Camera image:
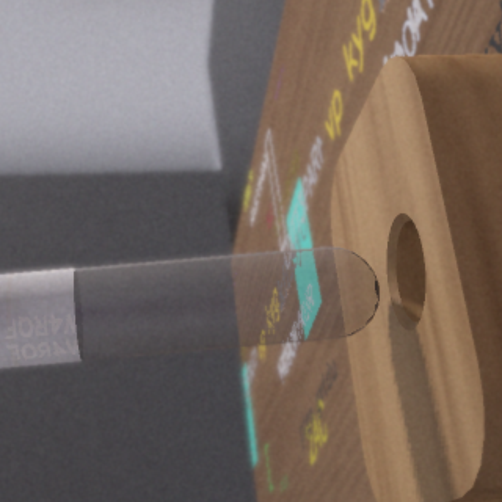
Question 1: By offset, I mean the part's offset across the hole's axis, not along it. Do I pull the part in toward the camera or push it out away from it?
Pull it in toward the camera, 5.7 mm.
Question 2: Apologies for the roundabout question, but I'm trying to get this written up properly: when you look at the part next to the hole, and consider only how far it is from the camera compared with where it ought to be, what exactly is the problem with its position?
It's too far from the camera
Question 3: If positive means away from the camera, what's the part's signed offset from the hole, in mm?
+5.7 mm
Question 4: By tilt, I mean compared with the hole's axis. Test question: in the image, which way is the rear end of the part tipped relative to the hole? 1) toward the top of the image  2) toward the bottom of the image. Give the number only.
2
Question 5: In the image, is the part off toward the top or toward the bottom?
Bottom
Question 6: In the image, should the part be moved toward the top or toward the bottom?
Top
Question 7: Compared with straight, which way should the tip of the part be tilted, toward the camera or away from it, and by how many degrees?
Away from the camera, 2°
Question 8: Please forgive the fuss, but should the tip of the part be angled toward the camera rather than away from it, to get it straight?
No
